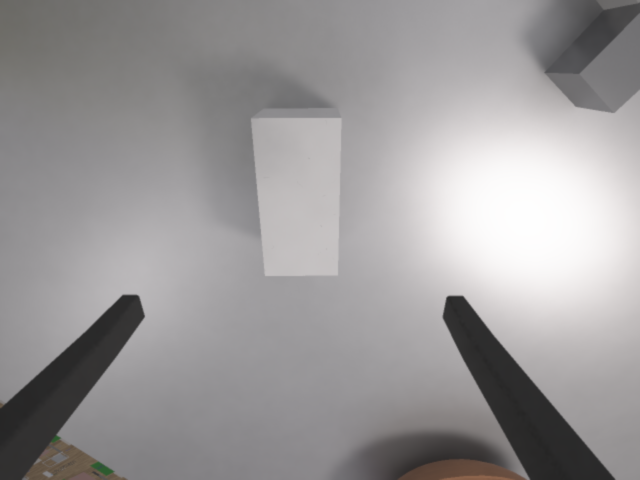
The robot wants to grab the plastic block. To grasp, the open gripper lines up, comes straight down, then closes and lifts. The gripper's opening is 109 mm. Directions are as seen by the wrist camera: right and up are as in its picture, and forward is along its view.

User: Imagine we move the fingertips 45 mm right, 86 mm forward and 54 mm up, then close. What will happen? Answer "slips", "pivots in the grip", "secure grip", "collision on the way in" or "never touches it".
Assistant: collision on the way in
